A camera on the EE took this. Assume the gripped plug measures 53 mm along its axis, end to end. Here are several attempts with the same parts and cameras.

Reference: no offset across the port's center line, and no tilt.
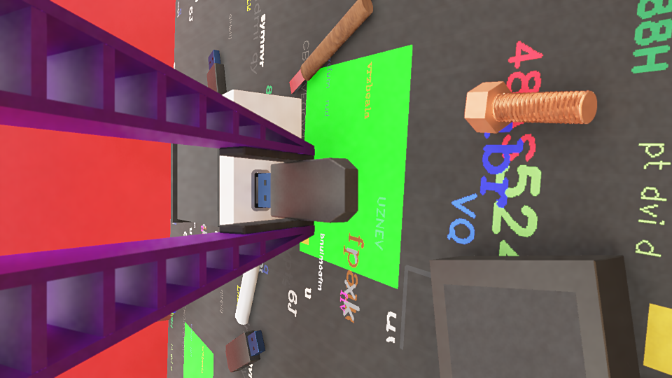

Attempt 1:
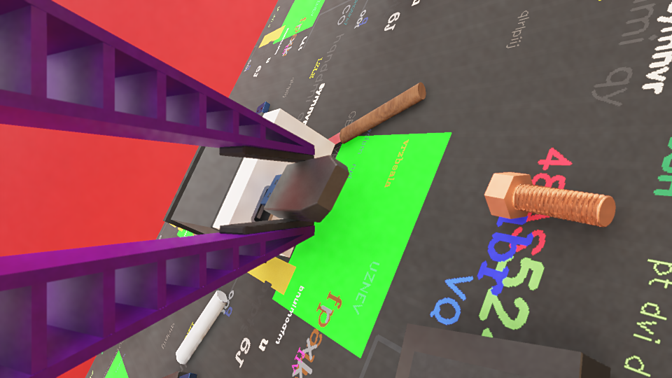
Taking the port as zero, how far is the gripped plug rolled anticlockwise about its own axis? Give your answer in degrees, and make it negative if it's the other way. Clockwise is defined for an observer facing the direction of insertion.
-4
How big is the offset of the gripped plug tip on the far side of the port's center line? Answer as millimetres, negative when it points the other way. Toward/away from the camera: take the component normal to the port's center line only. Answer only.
+2.1
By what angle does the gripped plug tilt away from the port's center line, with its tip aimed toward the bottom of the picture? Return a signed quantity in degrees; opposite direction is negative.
+1
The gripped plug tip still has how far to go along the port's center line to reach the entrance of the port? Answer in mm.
0.8 mm
